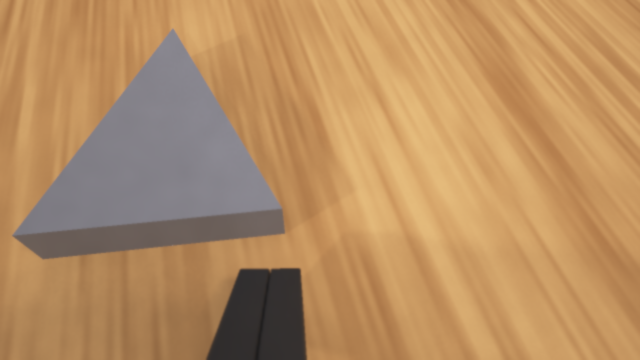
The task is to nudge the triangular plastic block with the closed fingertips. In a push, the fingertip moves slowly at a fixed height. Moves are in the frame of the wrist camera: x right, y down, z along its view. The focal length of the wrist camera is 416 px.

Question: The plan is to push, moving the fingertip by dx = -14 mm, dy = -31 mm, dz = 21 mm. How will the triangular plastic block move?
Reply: It slides, and turns counterclockwise by about 15° (seen from above).
